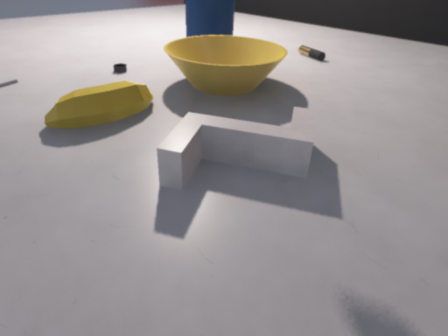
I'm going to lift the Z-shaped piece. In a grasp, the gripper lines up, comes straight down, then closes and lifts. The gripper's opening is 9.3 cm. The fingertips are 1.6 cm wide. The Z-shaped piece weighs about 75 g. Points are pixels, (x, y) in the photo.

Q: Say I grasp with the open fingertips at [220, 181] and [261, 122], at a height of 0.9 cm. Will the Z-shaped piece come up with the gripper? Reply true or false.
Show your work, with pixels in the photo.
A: Way in: clear.
The fingers overlap it by 2.0 cm from their tips.
Width at the pads: 1.7 cm
Once gripped, the pads press on it head-on.
Weight: about 75 g
Center of mass: [244, 143], 0.1 cm horizontally from the middle of where it's gripped
The pads can hold that.
Answer: true
